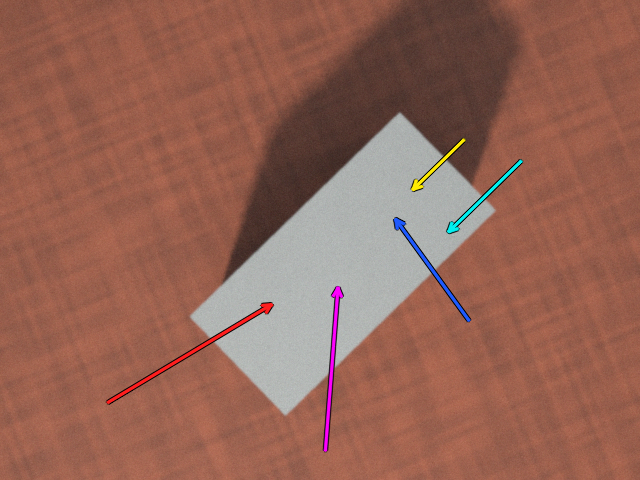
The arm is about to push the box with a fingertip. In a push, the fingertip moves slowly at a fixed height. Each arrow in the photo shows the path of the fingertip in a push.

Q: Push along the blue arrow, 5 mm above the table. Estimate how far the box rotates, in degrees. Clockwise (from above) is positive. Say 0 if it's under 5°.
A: -29
